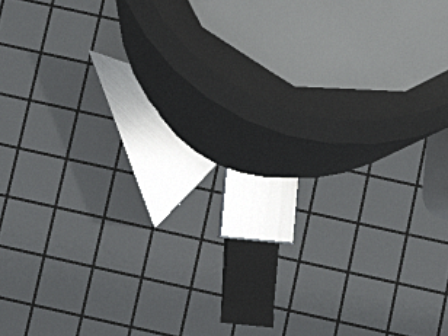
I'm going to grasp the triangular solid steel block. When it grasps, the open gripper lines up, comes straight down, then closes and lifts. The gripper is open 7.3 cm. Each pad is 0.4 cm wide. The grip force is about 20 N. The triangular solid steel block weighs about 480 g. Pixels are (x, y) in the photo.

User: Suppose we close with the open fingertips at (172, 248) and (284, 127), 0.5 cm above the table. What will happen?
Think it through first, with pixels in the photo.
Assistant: Way in: clear.
Between the pads: nothing. They close 0.8 cm to the side of it.
Answer: The fingers miss it, and close on air.
